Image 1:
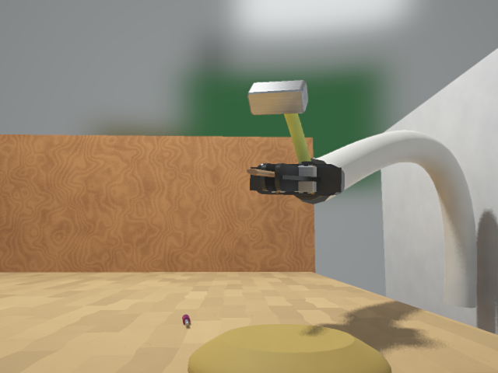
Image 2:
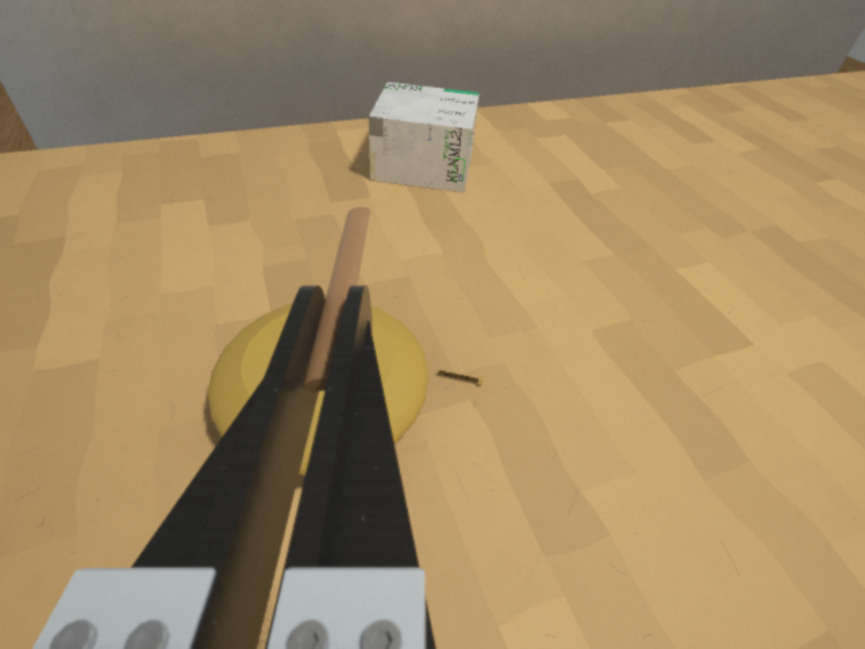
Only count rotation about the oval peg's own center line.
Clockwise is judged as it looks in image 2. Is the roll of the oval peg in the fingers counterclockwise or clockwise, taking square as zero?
counterclockwise
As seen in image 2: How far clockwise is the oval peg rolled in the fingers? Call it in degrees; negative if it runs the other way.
-14
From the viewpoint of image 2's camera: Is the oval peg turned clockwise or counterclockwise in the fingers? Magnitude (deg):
14 degrees counterclockwise
